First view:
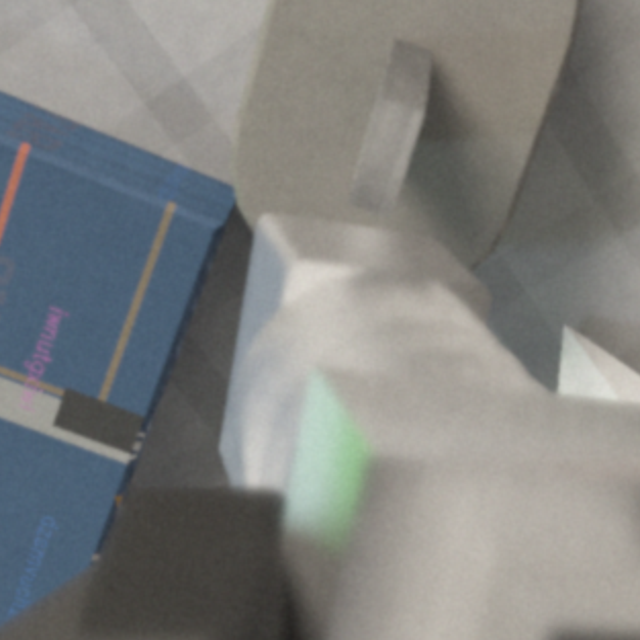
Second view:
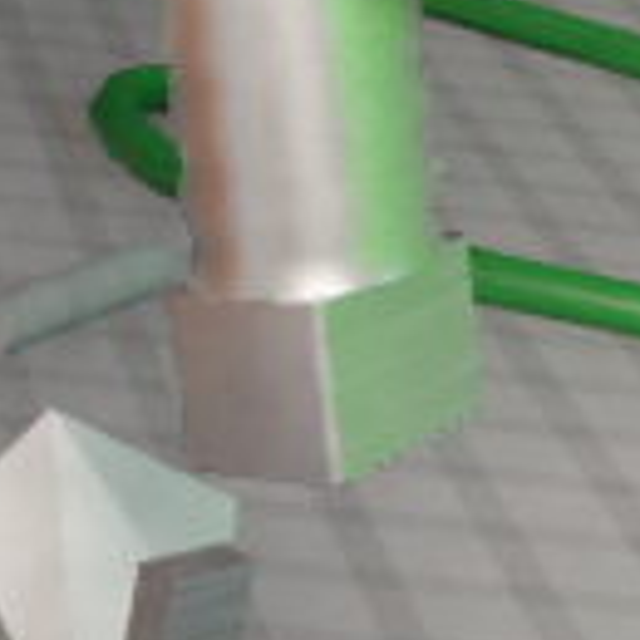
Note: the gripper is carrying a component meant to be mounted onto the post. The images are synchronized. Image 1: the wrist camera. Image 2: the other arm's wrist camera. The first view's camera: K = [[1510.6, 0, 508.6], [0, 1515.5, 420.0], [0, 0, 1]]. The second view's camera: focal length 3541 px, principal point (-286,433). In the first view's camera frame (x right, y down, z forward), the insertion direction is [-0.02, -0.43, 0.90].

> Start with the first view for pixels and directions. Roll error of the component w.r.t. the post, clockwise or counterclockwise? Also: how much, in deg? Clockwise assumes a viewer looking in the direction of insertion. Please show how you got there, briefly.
Across its leading end, its midline runs from (237,337) to (416,358)
Matched to the post, that would run from (239,328) to (414,367)
So it's rolled about 6° counterclockwise
Final answer: 6° counterclockwise
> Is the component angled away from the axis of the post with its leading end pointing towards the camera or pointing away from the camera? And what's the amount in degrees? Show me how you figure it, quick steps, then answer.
Leading end at (328,348)
30 mm back along its center line: (432,513)
If it were straight, that would be at (280,553)
The difference has a component of 59.7 px towards the camera
At about 15.58 px/mm, that's 59.7 / 15.58 = 3.8 mm
Its rear end leans asin(3.8 / 30) = 7° that way, so its leading end points away from the camera
Final answer: 7° away
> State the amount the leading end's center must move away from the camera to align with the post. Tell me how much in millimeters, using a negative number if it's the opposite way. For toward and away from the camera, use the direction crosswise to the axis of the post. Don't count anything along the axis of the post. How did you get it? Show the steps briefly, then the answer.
The first view: leading end at (328,348), post at (385,158)
The second view: leading end at (336,440), post at (198,561)
Let g be the gap along the axis, d the offset away from the first view's camera, and s the offset to the right in the first view
s ≈ -1.0 mm
In the first view it looks 14.4 mm out along the axis: 0.27 g + 0.96 d + 0.02 s = 14.4
In the second view it looks 10.4 mm out along the axis: 0.93 g + 0.31 d + 0.21 s = 10.4
Solving: g = 7.1 mm, d = 13.0 mm
Final answer: -13.0
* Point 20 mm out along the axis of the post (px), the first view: (367,245)
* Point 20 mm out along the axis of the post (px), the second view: (247,295)
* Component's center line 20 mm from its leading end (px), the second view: (306,171)
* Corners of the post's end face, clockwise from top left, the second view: (138,562), (221,542), (256,560), (173,581)
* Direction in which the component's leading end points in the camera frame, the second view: [0.15, 0.95, 0.27]
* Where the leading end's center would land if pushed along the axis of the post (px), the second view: (318,530)
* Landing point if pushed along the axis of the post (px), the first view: (337,312)
